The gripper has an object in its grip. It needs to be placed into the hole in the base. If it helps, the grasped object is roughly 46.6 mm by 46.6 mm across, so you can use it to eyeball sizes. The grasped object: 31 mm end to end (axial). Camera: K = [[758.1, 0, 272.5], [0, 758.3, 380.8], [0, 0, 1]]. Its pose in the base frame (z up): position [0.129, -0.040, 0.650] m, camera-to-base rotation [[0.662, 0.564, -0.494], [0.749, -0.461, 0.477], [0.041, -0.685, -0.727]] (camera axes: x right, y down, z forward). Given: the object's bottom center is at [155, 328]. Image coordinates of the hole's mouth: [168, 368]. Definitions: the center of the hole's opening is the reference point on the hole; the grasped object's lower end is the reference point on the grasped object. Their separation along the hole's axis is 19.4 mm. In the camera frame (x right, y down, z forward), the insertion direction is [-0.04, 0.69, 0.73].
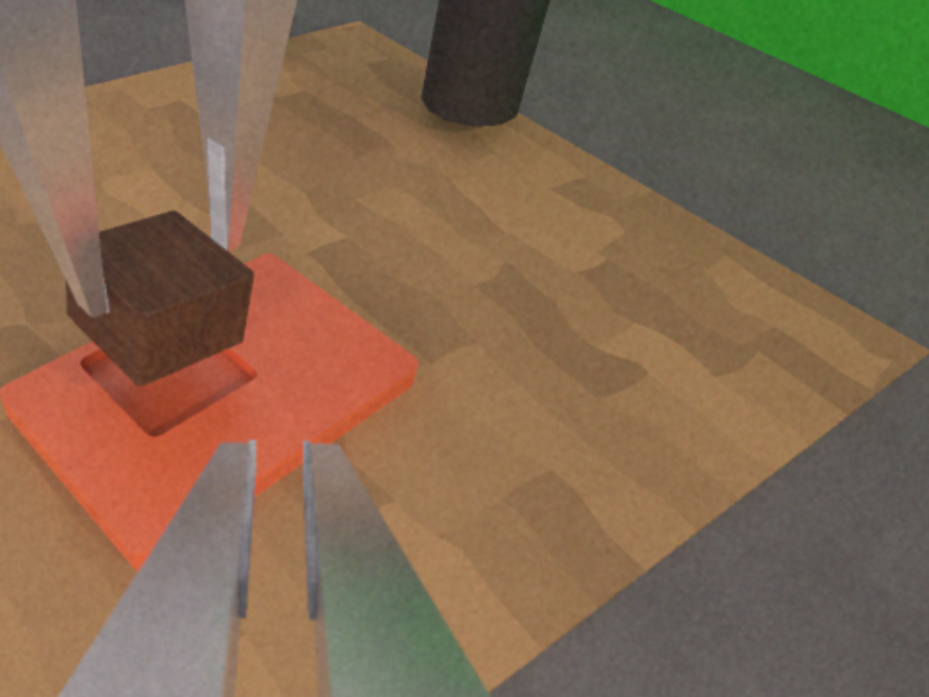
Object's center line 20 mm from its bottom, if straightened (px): [151, 285]
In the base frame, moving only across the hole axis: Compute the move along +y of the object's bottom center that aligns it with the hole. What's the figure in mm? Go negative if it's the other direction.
2
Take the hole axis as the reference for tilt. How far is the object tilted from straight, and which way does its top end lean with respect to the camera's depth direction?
3.3 degrees, top end away from the camera
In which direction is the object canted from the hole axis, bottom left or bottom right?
Left
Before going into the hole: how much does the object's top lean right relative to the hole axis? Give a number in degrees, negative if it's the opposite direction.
7.3
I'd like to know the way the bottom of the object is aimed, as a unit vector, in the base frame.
[-0.02, -0.14, -0.99]
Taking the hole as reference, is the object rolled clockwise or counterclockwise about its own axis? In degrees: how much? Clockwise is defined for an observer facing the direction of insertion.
0.0 degrees
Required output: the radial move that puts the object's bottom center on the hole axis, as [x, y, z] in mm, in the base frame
[3.2, 1.9, 0.0]
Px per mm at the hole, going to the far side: 1.9
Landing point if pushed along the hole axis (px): [159, 365]
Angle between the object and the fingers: 8.4 degrees
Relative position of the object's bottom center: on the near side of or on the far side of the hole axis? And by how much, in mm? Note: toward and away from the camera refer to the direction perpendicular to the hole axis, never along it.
Far side, 2 mm
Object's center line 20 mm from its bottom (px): [158, 282]
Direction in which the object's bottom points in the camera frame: [-0.16, 0.73, 0.66]
